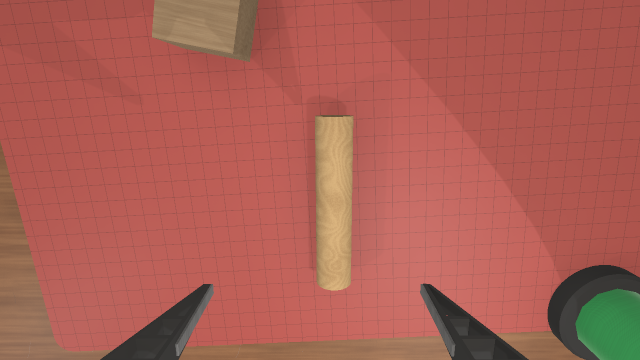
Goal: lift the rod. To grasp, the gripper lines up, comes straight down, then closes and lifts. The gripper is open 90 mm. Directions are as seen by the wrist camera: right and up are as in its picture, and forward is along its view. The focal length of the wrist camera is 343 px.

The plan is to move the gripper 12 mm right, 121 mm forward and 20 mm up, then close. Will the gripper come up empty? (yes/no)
yes

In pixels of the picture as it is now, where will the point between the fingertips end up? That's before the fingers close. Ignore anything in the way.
(333, 214)
